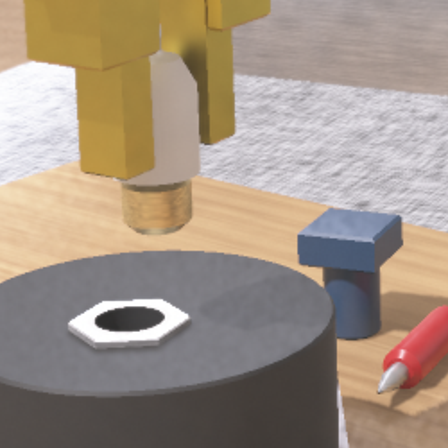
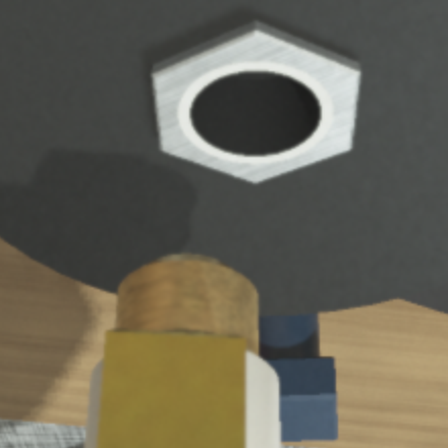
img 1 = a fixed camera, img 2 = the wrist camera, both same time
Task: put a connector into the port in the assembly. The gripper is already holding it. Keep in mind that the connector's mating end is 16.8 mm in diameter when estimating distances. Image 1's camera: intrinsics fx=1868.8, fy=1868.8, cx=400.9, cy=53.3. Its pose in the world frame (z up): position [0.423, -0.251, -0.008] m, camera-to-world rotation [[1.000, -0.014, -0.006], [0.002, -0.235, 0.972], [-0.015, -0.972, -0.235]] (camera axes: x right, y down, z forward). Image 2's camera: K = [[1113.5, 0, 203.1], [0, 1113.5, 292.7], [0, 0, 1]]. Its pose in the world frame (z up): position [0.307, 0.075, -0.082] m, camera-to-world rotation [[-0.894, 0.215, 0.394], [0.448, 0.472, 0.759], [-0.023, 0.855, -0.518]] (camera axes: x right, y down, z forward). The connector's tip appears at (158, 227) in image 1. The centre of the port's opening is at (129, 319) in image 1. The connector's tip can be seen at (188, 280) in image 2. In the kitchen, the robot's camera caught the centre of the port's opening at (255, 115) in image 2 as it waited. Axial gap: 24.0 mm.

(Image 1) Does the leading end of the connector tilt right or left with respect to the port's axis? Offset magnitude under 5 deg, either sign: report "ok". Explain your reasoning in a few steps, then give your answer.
Leading end at (158, 227)
30 mm back along its center line: (152, 107)
If it were straight, that would be at (152, 107)
The difference has a component of 0.0 px left
At about 4.26 px/mm, that's 0.0 / 4.26 = 0.0 mm
Its tail end leans asin(0.0 / 30) = 0° that way
So: ok
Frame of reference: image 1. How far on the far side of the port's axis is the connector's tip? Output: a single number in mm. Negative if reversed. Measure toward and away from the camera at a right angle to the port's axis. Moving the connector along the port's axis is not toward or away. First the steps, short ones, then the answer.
Image 1: leading end at (158, 227), port at (129, 319)
Image 2: leading end at (188, 280), port at (255, 115)
Let g be the gap along the axis, d the offset away from image 1's camera, and s the offset to the right in image 1
s ≈ 8.0 mm
In image 1 it looks 21.3 mm out along the axis: 0.93 g + 0.36 d = 21.3
In image 2 it looks -8.2 mm across the axis (right is positive): 0.55 d - 0.84 s = -8.2
Solving: g = 23.9 mm, d = -2.7 mm
So: -2.7
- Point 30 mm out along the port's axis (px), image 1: (123, 202)
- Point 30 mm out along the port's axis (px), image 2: (255, 314)
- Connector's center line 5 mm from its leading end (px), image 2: (187, 316)
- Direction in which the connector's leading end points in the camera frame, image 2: [0.02, -0.85, 0.52]
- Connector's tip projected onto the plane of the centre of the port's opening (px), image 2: (193, 126)
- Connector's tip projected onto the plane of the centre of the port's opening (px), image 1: (162, 321)
